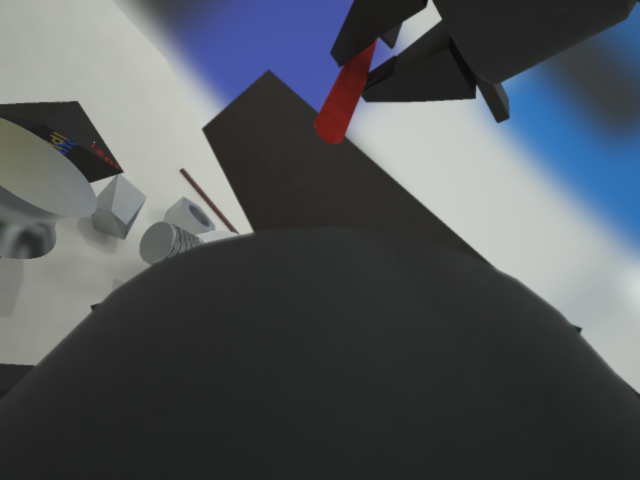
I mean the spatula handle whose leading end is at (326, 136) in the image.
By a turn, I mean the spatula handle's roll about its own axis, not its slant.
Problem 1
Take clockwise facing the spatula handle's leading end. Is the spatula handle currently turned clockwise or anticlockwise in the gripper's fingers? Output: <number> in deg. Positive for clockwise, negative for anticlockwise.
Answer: -13
